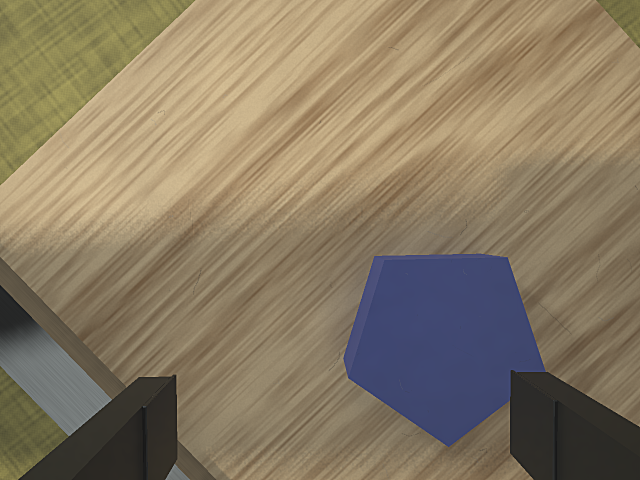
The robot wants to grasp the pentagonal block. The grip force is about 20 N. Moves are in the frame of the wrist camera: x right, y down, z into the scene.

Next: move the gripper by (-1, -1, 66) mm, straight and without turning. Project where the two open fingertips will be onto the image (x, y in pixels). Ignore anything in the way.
(228, 345) and (434, 343)

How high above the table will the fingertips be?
12 mm

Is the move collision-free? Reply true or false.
false

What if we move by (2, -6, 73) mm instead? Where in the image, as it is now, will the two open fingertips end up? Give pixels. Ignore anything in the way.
(239, 330) and (438, 328)

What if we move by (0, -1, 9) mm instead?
(188, 399) and (495, 395)
